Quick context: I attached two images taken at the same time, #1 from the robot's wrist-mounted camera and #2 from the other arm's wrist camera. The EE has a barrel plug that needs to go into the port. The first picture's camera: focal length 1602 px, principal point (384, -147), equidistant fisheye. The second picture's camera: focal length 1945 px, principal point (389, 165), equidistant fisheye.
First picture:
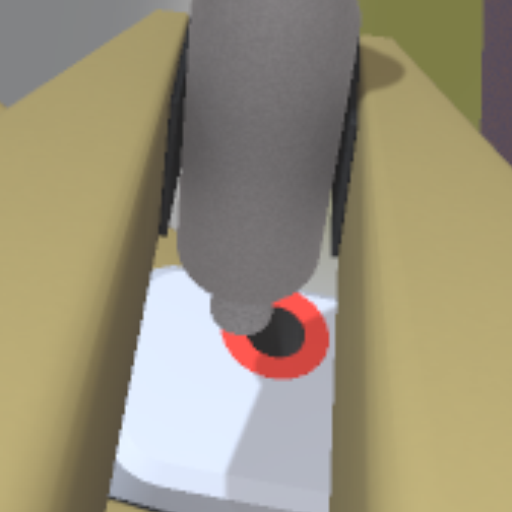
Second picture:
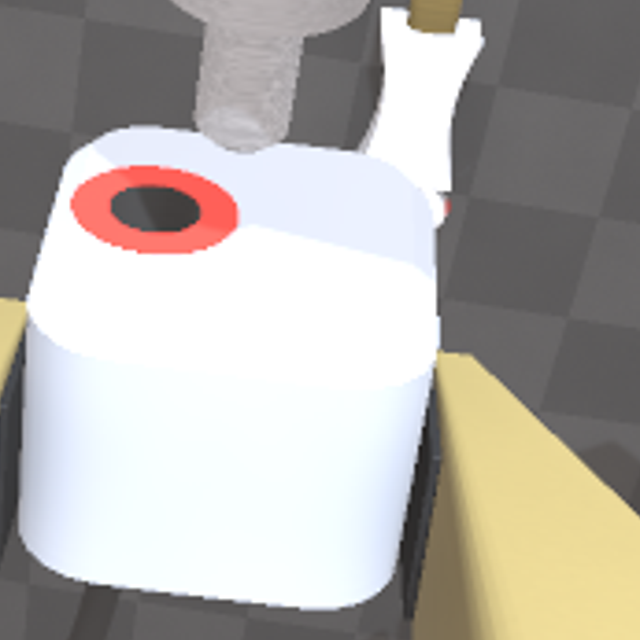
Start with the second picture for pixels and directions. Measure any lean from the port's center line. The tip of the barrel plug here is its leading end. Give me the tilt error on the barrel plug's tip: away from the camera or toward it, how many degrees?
Away from the camera, 8°
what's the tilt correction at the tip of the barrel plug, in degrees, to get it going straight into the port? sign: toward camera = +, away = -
+8°
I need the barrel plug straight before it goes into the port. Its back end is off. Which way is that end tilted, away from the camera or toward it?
Toward the camera.
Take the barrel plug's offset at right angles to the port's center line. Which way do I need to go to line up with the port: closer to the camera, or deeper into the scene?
Deeper into the scene.
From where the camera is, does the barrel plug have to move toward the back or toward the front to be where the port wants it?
back
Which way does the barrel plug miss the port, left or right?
right
